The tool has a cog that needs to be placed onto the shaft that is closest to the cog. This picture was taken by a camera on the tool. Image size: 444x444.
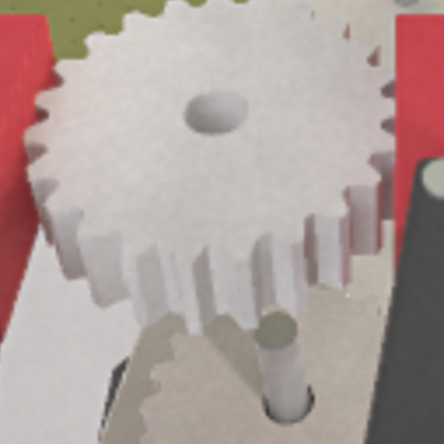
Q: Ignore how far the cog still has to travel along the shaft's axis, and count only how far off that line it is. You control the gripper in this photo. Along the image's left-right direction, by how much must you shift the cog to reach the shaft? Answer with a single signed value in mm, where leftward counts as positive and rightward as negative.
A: -3 mm
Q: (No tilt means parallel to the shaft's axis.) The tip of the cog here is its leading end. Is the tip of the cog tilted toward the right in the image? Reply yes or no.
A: no
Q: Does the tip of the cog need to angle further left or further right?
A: Further right
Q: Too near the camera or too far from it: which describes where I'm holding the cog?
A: Too far from it.
